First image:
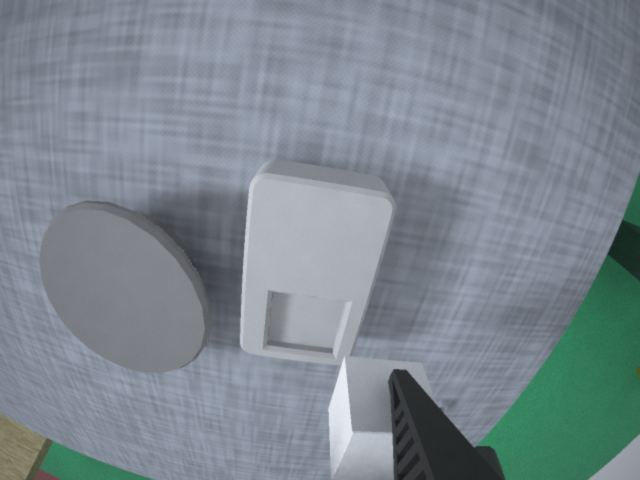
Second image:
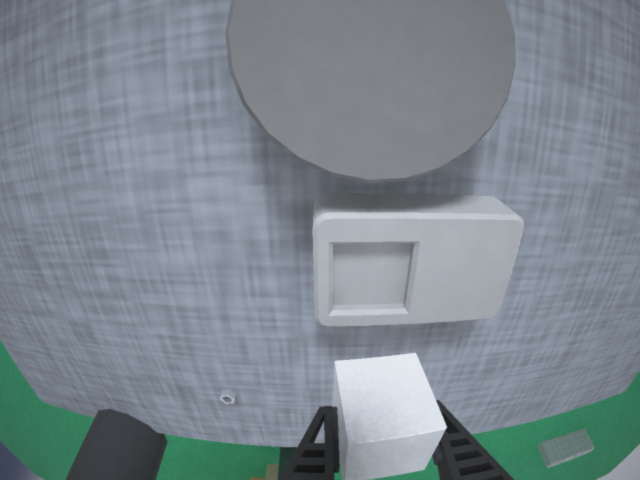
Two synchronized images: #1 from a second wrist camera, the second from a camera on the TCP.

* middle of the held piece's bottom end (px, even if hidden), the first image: [373, 386]
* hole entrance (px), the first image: [304, 327]
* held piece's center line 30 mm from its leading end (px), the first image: [384, 448]
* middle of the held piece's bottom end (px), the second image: [372, 382]
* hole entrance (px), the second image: [372, 281]
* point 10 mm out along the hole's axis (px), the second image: [375, 295]
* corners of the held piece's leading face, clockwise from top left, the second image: [335, 360], [414, 353], [401, 400], [333, 408]
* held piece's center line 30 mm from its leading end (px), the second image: [389, 448]
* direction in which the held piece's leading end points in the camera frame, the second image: [-0.09, -0.45, 0.89]
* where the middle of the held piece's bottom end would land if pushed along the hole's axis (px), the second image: [364, 333]
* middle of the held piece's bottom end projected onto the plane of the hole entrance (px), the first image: [365, 337]
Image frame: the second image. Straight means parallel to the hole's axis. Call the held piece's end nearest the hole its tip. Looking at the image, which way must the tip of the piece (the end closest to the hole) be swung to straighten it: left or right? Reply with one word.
right
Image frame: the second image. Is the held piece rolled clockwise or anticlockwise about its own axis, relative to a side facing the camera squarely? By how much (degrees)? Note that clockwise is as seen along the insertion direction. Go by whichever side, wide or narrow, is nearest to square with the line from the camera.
clockwise, 15 degrees
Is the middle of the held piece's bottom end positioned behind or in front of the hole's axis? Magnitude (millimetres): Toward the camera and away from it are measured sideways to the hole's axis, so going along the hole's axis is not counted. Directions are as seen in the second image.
behind, 27.5 mm
